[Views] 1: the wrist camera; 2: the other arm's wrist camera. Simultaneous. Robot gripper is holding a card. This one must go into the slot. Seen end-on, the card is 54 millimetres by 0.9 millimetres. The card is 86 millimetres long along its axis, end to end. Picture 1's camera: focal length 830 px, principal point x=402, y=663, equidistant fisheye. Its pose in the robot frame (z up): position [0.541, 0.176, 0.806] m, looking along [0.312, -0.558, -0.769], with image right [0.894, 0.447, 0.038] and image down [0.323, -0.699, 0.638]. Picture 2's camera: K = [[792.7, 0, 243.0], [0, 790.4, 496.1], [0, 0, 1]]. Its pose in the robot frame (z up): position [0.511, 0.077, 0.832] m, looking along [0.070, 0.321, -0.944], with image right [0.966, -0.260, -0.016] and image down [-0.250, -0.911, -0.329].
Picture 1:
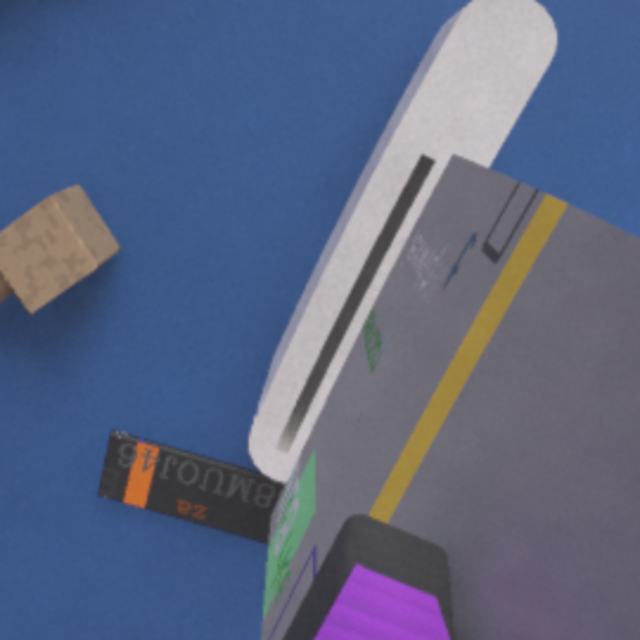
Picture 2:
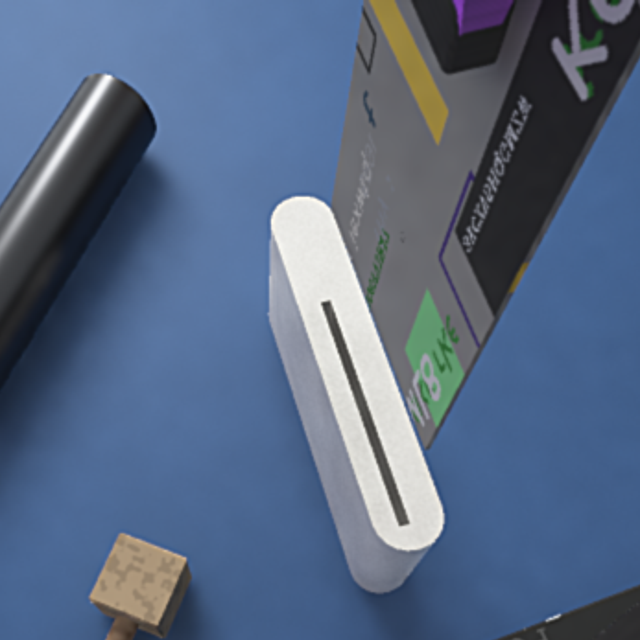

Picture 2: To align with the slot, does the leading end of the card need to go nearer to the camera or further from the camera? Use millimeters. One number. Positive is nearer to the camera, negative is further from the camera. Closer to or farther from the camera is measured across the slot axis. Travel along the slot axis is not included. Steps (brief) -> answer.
Picture 2: tip at x=376, y=321, slot at x=363, y=407
Picture 1: tip at x=356, y=344, slot at x=349, y=310
Let g be the gap along the axis, d the offset away from picture 2's camera, and s the offset to the right in picture 2
s ≈ -2.0 mm
In picture 2 it looks 15.7 mm out along the axis: 0.45 g + 0.89 d + 0.01 s = 15.7
In picture 1 it looks 4.3 mm out along the axis: 0.26 g - 0.59 d + 0.77 s = 4.3
Solving: g = 29.1 mm, d = 2.9 mm
=> 2.9
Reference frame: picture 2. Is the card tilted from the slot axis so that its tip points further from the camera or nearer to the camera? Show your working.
Tip at x=376, y=321
50 mm back along its center line: x=443, y=90
If it were straight, that would be at x=434, y=104
The difference has a component of 16.9 px further from the camera
At about 6.25 px/mm, that's 16.9 / 6.25 = 2.7 mm
Its back end leans asin(2.7 / 50) = 3° that way, so its tip points nearer to the camera
=> Nearer
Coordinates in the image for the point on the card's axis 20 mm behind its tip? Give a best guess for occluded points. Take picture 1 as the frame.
x=364, y=398
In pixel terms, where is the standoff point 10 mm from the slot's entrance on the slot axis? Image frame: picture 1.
x=347, y=327
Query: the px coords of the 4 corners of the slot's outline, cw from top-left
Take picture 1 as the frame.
x=421, y=153, x=436, y=160, x=287, y=454, x=274, y=449
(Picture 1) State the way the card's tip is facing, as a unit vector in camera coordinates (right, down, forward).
[-0.09, -0.62, 0.78]
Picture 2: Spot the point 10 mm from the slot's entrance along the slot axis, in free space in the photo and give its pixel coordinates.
x=369, y=386
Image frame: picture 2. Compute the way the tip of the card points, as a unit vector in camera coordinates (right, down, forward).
[-0.01, 0.37, 0.93]
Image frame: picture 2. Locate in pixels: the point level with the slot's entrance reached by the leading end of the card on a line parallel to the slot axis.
x=357, y=392
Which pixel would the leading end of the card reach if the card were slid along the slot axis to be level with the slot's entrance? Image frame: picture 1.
x=358, y=290
